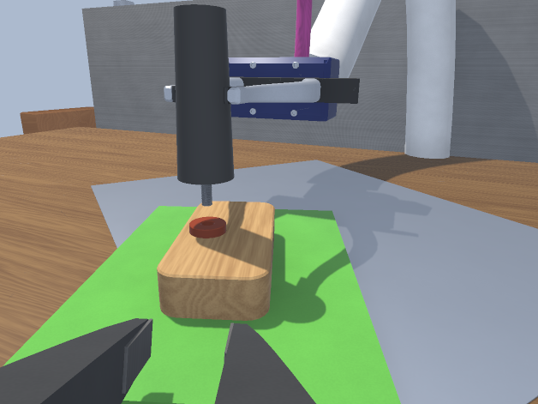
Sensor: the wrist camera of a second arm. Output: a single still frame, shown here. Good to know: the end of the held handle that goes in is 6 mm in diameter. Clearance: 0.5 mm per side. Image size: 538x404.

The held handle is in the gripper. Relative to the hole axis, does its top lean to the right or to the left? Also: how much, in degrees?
0 degrees
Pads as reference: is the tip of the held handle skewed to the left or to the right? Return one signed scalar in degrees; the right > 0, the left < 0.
0
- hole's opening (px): (207, 222)
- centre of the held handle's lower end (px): (207, 204)
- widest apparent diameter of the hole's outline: 12 px
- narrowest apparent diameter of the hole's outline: 5 px
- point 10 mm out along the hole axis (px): (207, 206)
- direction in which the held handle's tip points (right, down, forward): [-0.01, 0.95, 0.30]
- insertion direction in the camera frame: [-0.01, 0.95, 0.30]
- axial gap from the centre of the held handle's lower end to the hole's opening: 10.7 mm
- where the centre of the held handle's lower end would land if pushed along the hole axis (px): (207, 222)
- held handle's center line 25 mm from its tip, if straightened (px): (205, 160)
